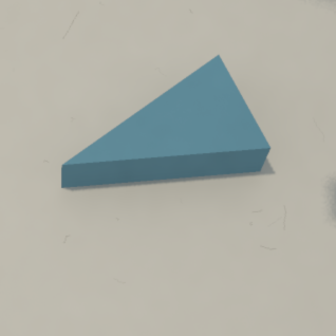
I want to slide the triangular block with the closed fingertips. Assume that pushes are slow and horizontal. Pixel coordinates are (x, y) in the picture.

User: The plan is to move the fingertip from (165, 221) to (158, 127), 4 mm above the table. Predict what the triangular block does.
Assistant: It slides, and turns clockwise by about 40° (seen from above).
